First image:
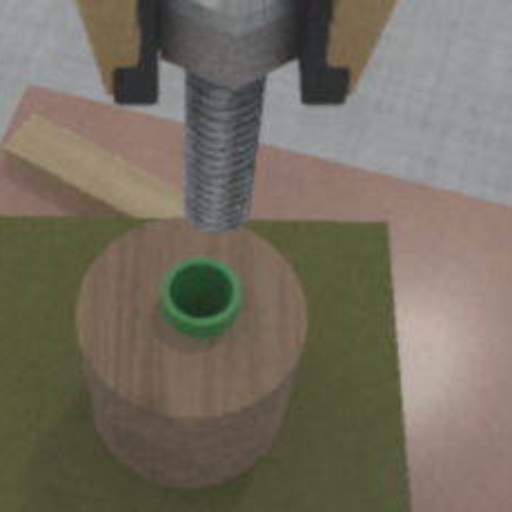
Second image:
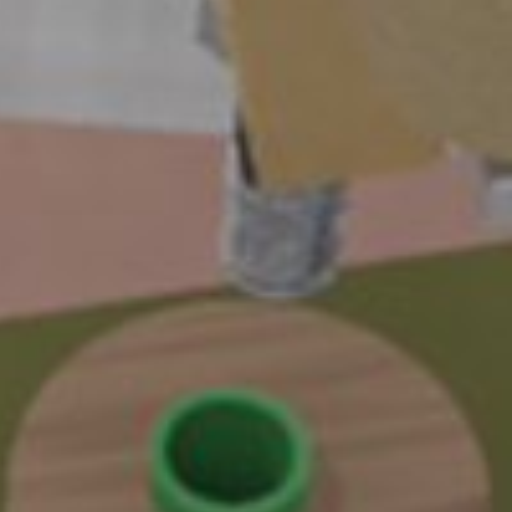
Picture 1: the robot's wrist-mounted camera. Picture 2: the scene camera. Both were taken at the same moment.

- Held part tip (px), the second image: [278, 253]
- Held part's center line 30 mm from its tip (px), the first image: [226, 65]
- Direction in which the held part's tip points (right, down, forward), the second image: [-0.03, 0.59, 0.81]
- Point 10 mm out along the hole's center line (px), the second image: [236, 394]
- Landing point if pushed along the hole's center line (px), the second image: [257, 433]
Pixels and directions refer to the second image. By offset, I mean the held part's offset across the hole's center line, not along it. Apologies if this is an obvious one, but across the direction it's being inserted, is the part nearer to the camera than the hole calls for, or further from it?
further
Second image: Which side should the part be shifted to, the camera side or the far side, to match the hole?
The camera side, 2.7 mm.
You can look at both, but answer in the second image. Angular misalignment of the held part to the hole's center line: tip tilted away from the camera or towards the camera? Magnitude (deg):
Away, 0.1 deg
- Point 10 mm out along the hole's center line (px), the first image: [202, 261]
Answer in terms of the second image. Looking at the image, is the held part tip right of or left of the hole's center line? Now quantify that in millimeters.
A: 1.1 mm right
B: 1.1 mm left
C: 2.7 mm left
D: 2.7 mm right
D
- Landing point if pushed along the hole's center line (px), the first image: [209, 304]
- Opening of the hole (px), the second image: [229, 452]
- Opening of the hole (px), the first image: [201, 290]
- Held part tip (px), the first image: [216, 207]
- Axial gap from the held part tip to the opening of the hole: 30.4 mm
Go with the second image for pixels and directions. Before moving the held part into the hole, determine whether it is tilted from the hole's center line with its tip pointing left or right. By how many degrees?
0.0 deg
